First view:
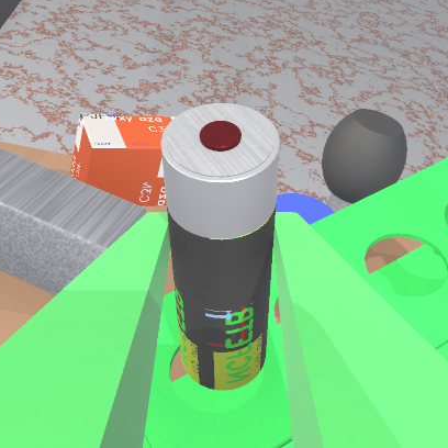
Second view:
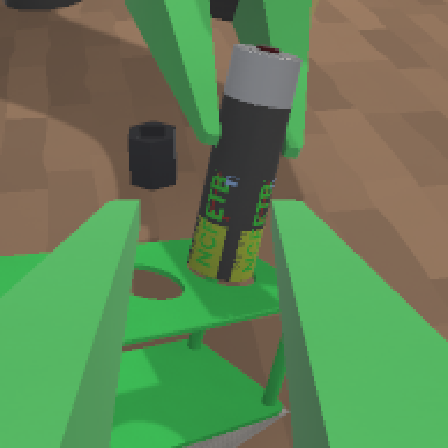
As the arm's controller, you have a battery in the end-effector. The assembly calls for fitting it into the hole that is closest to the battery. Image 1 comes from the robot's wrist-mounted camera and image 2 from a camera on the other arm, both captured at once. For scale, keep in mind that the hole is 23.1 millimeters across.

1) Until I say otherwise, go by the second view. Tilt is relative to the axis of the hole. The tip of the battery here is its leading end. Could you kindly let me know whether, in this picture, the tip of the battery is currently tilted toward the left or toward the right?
The tip is tilted toward the right.

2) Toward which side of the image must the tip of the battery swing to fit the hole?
Left

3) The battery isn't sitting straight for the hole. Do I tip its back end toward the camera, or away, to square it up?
Toward

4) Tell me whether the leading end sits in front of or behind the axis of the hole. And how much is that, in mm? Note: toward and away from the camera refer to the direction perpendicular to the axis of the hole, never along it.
4 mm in front

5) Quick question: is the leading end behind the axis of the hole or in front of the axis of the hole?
In front

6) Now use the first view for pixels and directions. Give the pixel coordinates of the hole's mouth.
[216, 368]

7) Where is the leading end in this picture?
[223, 351]

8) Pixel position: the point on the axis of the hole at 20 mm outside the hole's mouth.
[213, 319]

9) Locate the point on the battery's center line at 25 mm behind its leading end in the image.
[222, 291]

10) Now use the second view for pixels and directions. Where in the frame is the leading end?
[219, 268]

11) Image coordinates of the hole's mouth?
[221, 270]

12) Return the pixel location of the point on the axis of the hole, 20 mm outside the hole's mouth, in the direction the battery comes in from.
[236, 213]

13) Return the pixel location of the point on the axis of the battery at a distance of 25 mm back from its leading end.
[236, 194]

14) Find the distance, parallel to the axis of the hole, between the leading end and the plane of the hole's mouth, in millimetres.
2 mm

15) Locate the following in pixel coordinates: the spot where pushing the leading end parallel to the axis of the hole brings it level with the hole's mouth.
[218, 274]

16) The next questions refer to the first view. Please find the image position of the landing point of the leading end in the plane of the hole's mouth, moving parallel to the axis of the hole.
[223, 355]

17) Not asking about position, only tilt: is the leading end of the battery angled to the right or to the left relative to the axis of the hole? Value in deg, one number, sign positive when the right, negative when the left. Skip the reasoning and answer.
-0.9

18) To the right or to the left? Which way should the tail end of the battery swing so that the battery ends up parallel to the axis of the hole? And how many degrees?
0.9° left

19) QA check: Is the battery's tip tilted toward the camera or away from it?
The tip is tilted 2.3° away from the camera.

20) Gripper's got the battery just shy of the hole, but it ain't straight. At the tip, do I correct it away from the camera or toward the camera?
Toward
